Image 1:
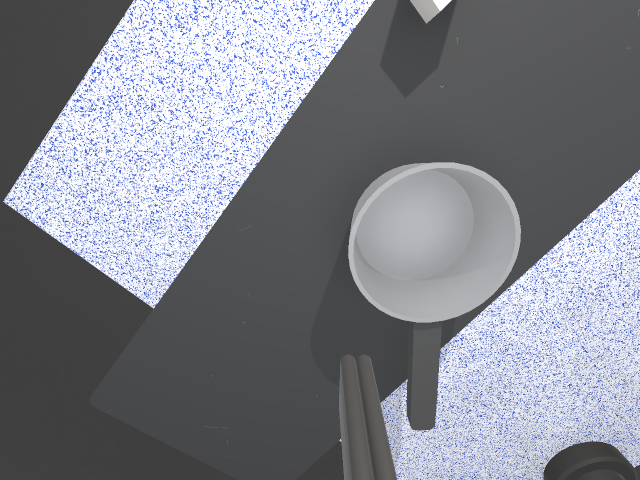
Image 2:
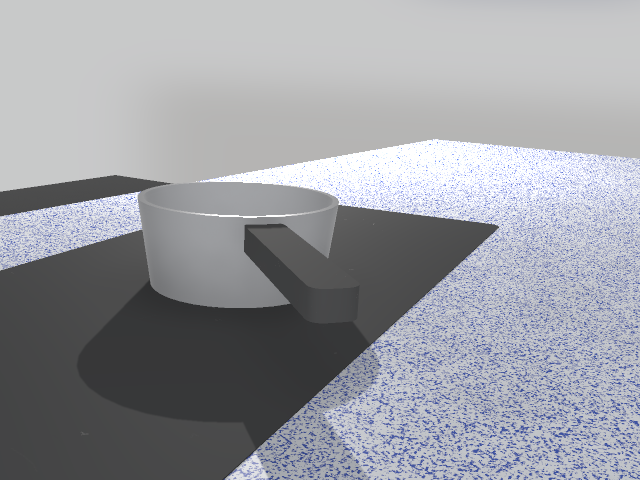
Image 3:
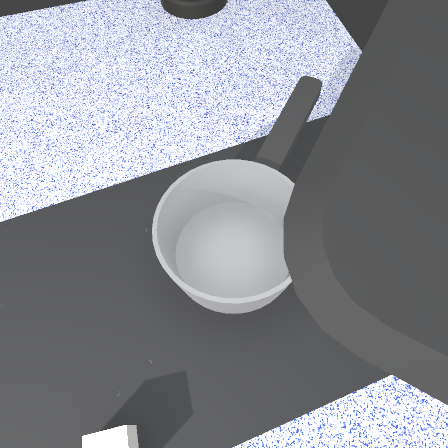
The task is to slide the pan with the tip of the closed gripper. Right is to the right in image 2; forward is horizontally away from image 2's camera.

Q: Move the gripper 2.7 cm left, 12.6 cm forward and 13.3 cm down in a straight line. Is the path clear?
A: Yes.
